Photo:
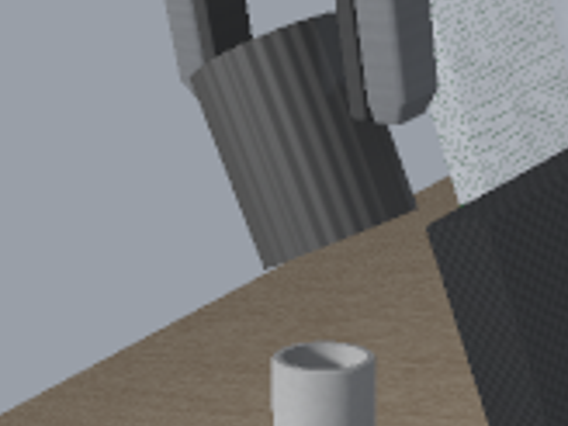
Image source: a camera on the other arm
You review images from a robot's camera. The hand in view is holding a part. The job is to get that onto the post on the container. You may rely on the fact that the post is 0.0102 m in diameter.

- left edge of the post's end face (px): (272, 356)
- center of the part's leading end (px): (340, 239)
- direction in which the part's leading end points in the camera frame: [0.37, 0.91, 0.18]
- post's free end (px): (324, 355)
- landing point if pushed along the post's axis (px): (340, 360)

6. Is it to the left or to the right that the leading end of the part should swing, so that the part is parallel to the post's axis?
left

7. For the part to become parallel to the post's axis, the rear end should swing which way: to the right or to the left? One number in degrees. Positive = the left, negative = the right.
-21
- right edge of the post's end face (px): (376, 355)
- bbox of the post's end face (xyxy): [272, 341, 376, 371]

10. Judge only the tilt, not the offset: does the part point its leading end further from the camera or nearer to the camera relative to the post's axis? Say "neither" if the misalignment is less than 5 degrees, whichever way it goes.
nearer

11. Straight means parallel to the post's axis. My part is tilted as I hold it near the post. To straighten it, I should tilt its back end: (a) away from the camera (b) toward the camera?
b
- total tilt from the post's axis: 24 degrees
